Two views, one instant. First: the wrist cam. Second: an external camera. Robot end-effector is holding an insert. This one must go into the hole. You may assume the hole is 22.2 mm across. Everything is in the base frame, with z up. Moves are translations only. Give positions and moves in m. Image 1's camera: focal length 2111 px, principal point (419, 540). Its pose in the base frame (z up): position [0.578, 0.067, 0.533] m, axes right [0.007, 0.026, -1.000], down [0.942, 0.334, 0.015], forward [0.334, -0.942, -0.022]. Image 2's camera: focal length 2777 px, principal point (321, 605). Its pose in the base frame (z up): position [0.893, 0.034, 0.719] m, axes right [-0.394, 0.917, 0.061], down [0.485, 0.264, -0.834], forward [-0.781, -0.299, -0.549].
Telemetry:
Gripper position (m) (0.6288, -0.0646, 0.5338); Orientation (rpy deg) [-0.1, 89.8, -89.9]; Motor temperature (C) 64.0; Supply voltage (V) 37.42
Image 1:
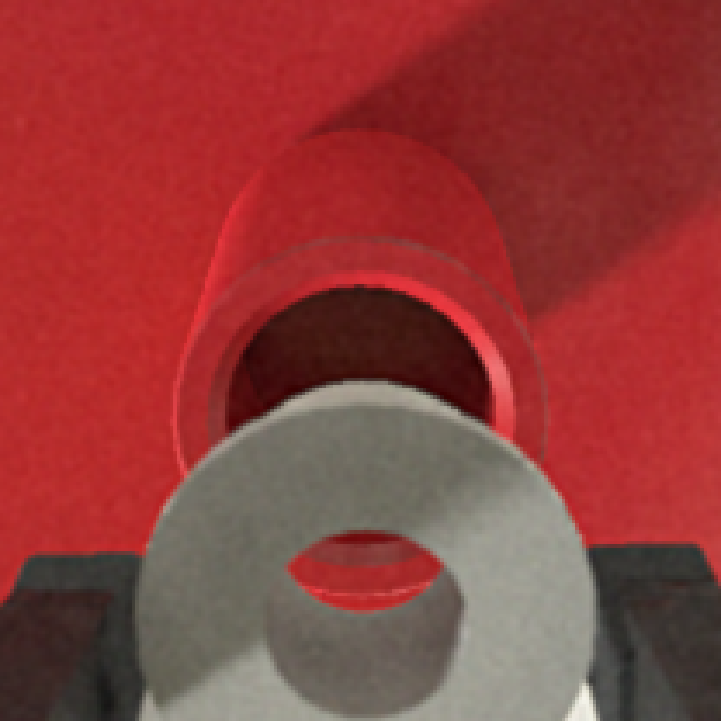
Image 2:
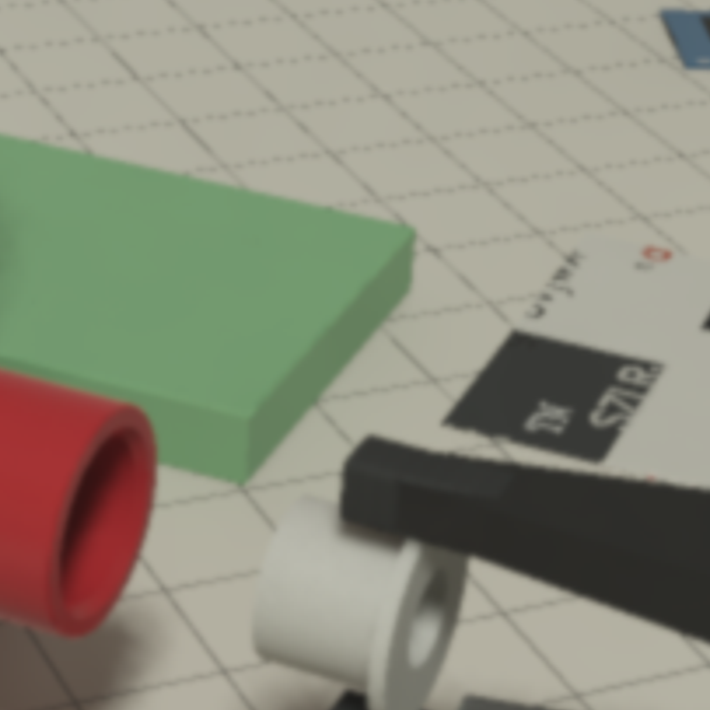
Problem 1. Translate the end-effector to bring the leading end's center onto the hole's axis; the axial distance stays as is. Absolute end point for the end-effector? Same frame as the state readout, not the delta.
(0.6285, -0.0646, 0.5340)

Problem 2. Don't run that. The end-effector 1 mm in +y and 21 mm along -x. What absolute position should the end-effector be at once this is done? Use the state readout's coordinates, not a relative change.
(0.6078, -0.0636, 0.5338)
